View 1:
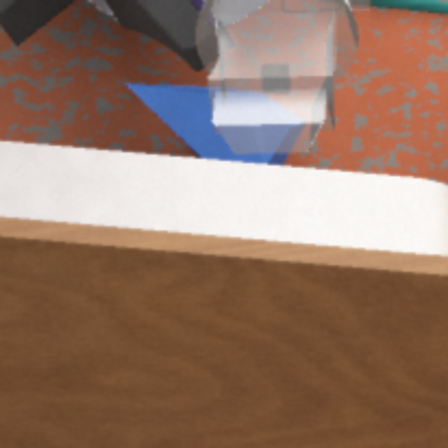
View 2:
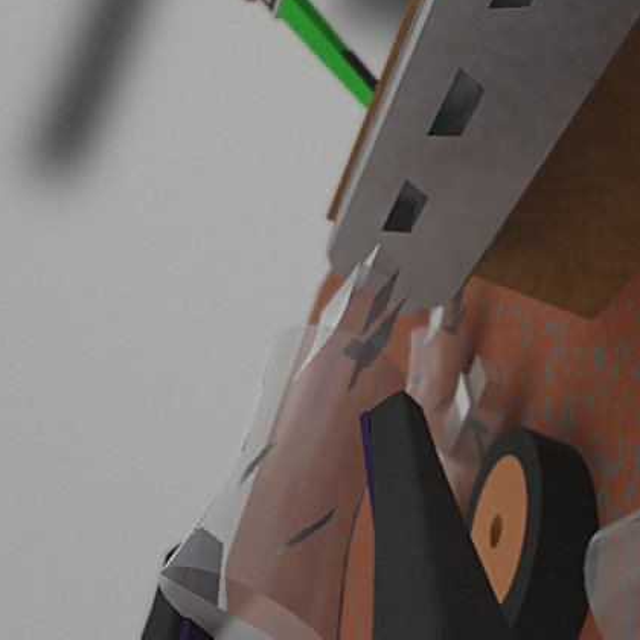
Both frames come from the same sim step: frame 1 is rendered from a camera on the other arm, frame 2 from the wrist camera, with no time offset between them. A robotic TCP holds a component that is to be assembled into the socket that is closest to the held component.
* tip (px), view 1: (269, 138)
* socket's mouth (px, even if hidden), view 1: (266, 235)
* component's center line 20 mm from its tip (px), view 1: (275, 59)
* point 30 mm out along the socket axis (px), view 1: (274, 121)
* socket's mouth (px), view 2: (406, 210)
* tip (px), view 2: (375, 271)
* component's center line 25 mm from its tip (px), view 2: (336, 376)
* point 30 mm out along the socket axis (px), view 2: (381, 321)
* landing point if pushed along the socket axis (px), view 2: (392, 203)
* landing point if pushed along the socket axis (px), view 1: (263, 216)
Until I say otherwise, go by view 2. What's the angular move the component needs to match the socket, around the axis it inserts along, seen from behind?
8 degrees counterclockwise
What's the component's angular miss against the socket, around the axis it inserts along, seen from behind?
8 degrees clockwise
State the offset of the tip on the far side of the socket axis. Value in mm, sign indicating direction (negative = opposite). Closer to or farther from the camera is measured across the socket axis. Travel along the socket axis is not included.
-1.2
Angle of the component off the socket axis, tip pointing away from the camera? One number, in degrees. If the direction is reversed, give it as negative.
1
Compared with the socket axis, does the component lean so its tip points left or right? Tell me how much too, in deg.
5 degrees right
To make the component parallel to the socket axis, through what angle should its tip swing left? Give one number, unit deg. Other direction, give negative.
5
